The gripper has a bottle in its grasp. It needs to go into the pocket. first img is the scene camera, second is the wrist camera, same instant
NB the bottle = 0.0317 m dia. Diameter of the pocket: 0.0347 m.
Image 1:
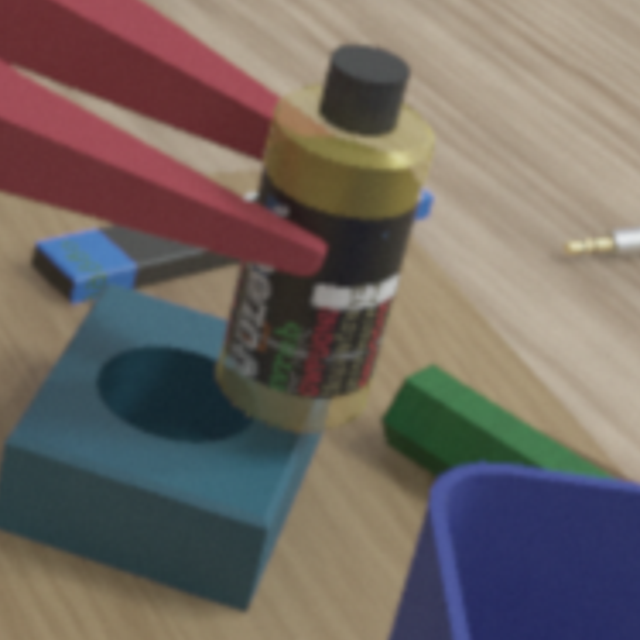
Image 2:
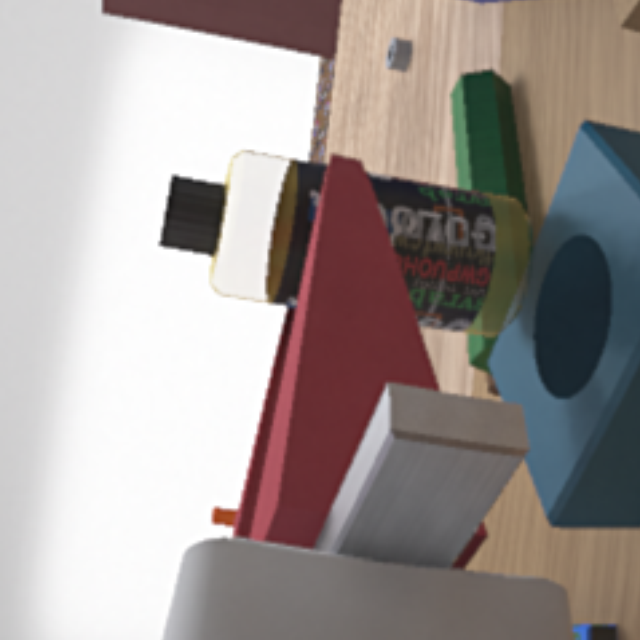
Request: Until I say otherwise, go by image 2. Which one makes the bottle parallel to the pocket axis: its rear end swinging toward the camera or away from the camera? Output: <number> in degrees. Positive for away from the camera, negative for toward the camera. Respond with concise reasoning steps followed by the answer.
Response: If it were straight, the bottle would be seen about 67° from end-on
It's seen about 67° from end-on
Its rear end leans 67 - 67 = 0°
So: 0
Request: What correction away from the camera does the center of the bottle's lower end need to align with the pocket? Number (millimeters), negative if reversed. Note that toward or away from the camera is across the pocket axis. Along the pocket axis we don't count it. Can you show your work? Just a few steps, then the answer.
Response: Image 2: leading end at (507, 268), pocket at (569, 316)
Image 1: leading end at (289, 391), pocket at (177, 393)
Let g be the gap along the axis, d the offset away from image 2's camera, and s the offset downward in image 2
s ≈ -8.6 mm
In image 2 it looks 15.6 mm out along the axis: 0.89 g + 0.46 d + 0.01 s = 15.6
In image 1 it looks 22.9 mm across the axis (right is positive): 0.93 d - 0.36 s = 22.9
Solving: g = 6.6 mm, d = 21.3 mm
So: -21.3
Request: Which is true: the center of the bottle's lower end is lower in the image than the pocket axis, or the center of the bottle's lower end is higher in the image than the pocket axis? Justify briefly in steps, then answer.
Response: Leading end at (507, 268), pocket at (569, 316)
Gap along the axis ≈ 6.8 mm
Pushed straight in, it lands at (534, 272)
Its miss has a component of 39.1 px up in the image
Scale that way ≈ 4.57 px/mm
Offset = 39.1 / 4.57 = 8.6 mm
So: higher
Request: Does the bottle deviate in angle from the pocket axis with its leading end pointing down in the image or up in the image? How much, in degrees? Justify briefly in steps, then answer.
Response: Leading end at (507, 268)
50 mm back along its center line: (291, 233)
If it were straight, that would be at (291, 233)
The difference has a component of 0.0 px down in the image
At about 4.67 px/mm, that's 0.0 / 4.67 = 0.0 mm
Its rear end leans asin(0.0 / 50) = 0° that way
So: 0 deg
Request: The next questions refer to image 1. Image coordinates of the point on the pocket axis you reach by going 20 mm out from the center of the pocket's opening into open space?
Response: (194, 314)
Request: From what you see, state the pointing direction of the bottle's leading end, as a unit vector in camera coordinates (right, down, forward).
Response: [-0.15, 0.84, 0.52]
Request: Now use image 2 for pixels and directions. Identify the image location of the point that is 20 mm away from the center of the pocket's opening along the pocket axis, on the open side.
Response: (481, 304)
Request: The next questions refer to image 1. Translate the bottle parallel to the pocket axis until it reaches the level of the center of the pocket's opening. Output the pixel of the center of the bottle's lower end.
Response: (283, 417)
